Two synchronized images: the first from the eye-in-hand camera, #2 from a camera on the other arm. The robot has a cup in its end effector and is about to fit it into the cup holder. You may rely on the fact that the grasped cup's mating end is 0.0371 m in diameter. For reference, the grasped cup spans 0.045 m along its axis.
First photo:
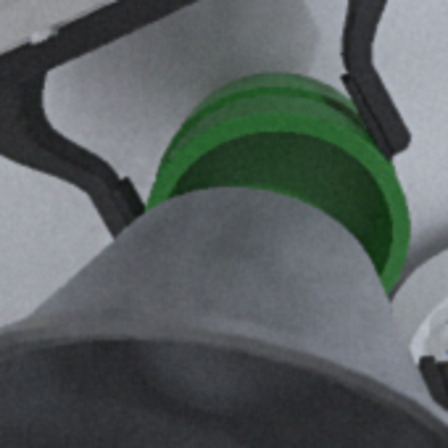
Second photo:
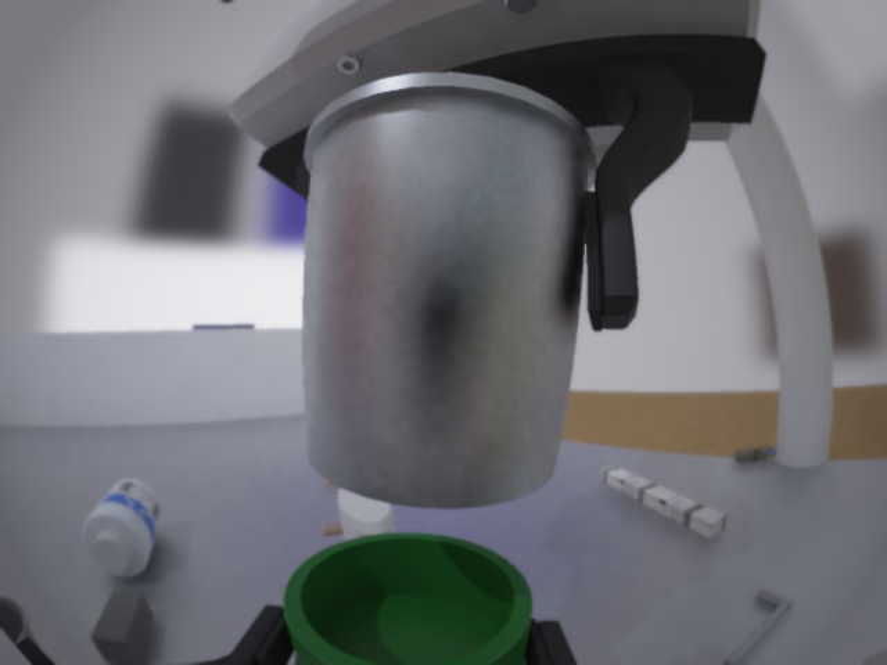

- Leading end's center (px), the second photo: [431, 453]
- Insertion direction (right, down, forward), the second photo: [-0.02, 1.00, -0.04]
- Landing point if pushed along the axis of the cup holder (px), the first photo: [247, 239]
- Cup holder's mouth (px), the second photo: [407, 589]
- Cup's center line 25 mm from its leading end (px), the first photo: [214, 419]
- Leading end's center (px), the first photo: [239, 313]
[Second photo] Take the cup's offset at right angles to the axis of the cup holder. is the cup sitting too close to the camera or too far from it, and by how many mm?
too close to the camera, 2.4 mm
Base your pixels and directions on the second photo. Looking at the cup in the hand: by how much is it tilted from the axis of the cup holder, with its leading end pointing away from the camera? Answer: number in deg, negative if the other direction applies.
1.0
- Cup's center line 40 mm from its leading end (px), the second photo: [448, 194]
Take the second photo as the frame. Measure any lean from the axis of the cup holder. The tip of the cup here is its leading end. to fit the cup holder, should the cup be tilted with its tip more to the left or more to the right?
right
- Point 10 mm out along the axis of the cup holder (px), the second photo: [405, 547]
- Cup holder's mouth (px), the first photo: [276, 238]
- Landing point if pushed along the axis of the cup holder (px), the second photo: [431, 597]
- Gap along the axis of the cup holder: 28.6 mm
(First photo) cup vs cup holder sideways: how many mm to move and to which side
4.9 mm, right
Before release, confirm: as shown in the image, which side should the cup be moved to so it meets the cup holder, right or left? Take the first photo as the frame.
Right
